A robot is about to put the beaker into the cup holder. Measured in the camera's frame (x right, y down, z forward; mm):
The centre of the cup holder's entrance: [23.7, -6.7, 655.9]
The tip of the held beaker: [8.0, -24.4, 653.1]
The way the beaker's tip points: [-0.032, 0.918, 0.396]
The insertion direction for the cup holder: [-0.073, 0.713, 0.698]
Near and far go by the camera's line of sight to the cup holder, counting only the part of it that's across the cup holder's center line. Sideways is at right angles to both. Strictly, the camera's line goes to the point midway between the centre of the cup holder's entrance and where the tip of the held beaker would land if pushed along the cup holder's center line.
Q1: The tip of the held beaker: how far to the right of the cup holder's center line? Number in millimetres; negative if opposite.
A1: -18
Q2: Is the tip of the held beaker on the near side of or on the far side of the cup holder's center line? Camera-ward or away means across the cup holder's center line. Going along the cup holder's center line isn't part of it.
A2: Far side
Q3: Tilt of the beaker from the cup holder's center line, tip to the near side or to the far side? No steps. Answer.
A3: Near side
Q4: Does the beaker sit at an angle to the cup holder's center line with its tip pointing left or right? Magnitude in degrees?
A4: Right, 4°
